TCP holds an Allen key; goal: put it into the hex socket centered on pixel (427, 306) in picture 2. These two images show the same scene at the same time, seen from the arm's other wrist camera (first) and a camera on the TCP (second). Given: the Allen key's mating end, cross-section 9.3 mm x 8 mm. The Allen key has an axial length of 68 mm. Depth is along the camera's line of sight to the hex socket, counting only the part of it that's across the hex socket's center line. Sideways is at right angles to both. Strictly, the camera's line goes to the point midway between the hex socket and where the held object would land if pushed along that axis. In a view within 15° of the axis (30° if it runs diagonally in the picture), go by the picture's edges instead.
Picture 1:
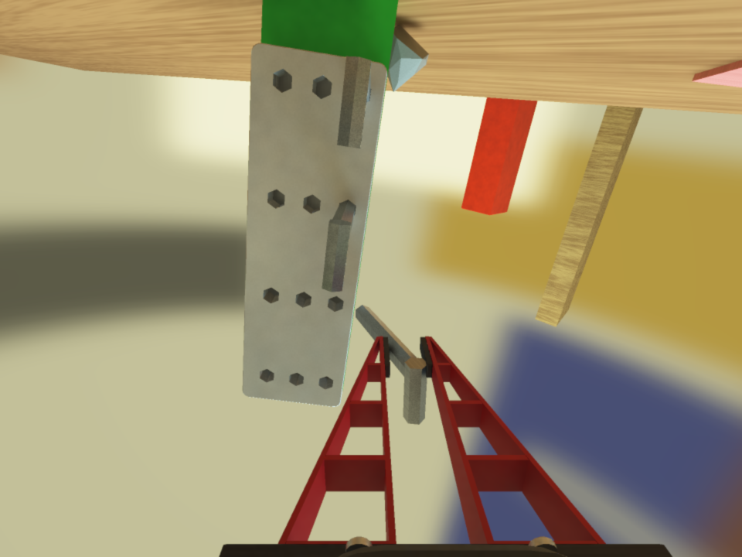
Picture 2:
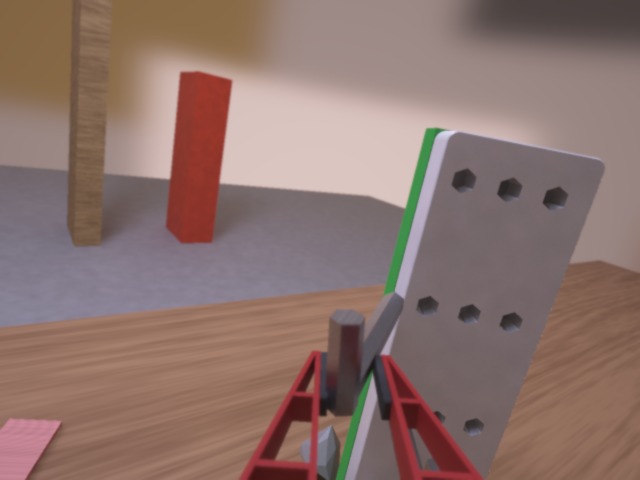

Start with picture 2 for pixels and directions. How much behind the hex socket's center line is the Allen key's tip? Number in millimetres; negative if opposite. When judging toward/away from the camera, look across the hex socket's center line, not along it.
-10.0

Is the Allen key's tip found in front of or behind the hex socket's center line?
In front

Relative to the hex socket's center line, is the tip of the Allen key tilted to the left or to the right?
Right

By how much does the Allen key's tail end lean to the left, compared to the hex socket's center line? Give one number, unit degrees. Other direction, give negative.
19.2

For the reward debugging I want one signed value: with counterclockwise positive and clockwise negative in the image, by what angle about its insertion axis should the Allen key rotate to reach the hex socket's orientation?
-8.3°
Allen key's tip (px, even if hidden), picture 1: [361, 311]
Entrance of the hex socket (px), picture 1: [335, 304]
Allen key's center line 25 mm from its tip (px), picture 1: [379, 331]
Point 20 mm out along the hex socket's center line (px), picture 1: [332, 320]
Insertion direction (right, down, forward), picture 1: [0.00, -0.36, 0.93]
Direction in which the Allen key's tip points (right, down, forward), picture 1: [-0.37, -0.31, 0.88]
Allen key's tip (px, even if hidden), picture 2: [394, 301]
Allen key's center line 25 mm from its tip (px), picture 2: [378, 328]
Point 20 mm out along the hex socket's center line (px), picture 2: [440, 329]
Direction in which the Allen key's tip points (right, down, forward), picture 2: [0.40, -0.24, 0.88]
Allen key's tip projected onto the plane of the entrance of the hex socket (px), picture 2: [392, 297]
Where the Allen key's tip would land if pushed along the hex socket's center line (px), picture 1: [362, 308]

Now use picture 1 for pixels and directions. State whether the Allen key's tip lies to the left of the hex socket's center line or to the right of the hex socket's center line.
Right

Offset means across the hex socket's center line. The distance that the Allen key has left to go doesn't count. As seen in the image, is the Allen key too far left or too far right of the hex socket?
Too far right
